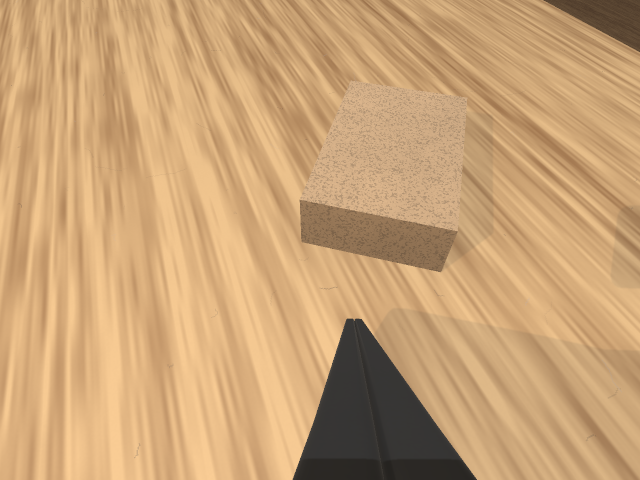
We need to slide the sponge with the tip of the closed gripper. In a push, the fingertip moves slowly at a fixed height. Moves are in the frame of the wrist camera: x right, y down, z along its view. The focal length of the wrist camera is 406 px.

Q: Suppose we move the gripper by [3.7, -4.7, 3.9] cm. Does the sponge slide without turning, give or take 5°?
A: No.

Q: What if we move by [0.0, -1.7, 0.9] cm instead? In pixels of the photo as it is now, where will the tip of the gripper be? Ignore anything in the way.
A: [350, 279]
